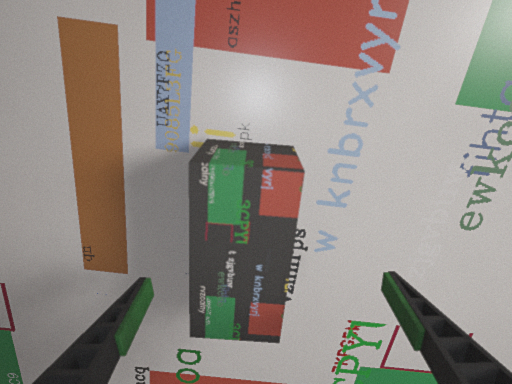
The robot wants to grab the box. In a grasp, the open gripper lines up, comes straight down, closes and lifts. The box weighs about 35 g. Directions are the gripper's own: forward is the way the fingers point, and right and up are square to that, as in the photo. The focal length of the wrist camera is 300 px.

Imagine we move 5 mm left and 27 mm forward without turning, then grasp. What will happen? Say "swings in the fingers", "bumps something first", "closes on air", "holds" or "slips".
holds

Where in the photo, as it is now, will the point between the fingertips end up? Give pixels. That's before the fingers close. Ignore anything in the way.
(254, 249)

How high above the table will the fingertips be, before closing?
12 mm

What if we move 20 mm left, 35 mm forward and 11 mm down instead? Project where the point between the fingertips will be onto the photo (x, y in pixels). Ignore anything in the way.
(228, 259)

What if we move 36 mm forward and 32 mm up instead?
(263, 184)

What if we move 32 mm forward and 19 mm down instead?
(265, 273)

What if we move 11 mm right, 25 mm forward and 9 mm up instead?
(286, 234)

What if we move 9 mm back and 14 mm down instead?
(267, 324)
